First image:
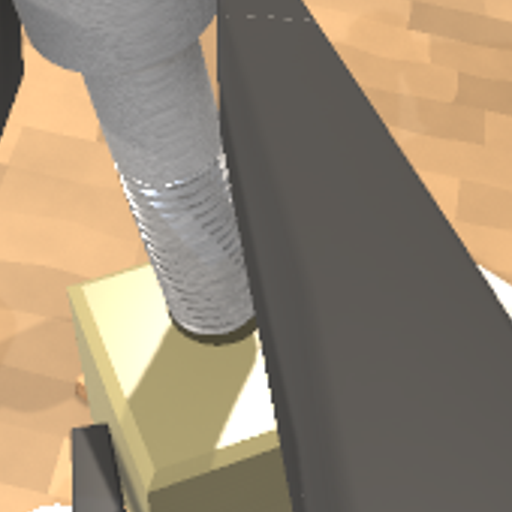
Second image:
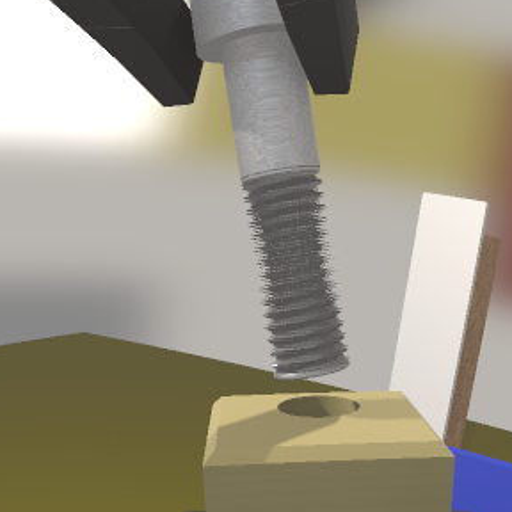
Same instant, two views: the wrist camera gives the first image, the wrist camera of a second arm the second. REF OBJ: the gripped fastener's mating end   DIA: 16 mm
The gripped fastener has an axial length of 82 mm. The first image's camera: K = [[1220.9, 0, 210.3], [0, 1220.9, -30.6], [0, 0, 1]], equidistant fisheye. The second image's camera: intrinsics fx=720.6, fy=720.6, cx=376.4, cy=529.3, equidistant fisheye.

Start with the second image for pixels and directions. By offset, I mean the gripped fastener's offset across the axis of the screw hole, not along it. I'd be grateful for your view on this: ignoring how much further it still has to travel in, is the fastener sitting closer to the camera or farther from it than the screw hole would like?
closer
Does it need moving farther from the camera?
Yes.
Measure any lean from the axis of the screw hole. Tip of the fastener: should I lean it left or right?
Left.
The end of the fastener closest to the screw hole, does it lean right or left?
It leans right.
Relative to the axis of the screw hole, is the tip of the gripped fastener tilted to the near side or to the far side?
near side
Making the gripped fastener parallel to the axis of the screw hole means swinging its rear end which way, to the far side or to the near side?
near side
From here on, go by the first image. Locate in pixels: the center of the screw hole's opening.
[217, 301]
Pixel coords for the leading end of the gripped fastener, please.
[215, 295]
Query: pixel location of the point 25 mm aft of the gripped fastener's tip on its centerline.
[186, 204]
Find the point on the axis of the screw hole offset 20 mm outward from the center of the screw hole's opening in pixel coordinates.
[217, 234]
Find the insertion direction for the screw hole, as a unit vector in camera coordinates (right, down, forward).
[0.00, 0.73, 0.68]
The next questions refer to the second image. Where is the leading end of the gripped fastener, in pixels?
[312, 371]
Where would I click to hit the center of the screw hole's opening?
[318, 405]
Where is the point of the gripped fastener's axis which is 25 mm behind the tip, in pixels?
[292, 247]
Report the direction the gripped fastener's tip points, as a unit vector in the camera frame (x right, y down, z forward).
[0.14, 0.91, 0.38]
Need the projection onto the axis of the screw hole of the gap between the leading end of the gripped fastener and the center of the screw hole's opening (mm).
8
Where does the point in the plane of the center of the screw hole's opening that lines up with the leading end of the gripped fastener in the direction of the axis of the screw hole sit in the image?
[312, 410]
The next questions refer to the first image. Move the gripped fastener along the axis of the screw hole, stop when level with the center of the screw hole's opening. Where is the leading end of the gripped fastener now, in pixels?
[215, 321]
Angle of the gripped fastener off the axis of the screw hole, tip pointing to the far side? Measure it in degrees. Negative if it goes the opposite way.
0
